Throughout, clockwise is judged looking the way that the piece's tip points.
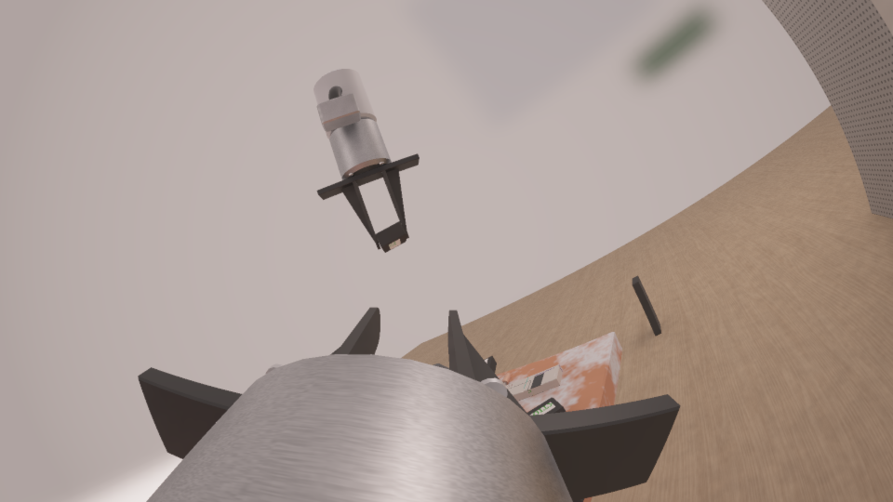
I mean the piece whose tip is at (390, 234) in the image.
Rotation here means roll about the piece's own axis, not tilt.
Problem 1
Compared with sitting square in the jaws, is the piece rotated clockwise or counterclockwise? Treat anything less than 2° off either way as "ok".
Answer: clockwise
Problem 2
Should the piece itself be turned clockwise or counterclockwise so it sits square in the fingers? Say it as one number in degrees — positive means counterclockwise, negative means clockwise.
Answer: 8
